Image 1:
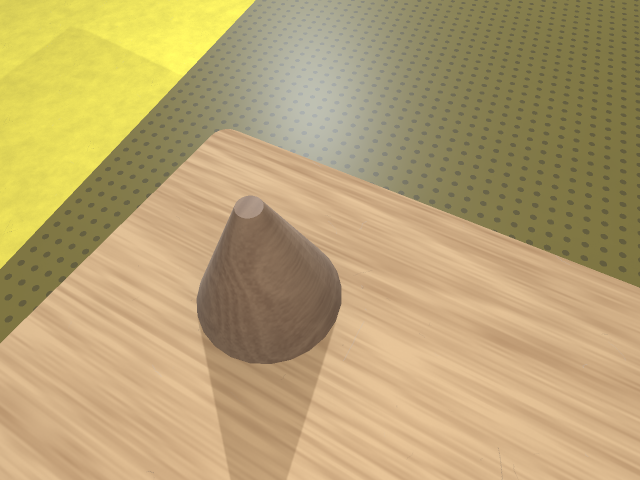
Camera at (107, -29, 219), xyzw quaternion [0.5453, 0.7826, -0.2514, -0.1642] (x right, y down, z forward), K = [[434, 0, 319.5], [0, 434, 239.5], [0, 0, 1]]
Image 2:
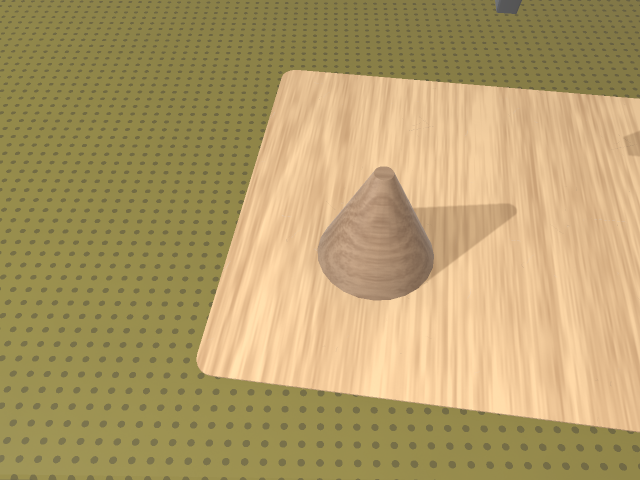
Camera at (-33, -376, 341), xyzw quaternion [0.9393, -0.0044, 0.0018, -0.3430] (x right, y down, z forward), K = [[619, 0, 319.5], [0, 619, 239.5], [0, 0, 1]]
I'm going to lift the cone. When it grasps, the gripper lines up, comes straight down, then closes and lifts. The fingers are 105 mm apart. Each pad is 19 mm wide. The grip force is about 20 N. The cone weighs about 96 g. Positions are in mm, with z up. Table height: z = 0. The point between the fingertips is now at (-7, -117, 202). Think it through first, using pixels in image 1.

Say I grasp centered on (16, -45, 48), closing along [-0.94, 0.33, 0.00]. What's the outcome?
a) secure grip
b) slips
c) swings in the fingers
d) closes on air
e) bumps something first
Open fingertips: (285, 386) and (429, 220)
Their height above the table: 48 mm
Way in: clear.
Between the pads: nothing. They close 26 mm to the side of it.
Answer: d
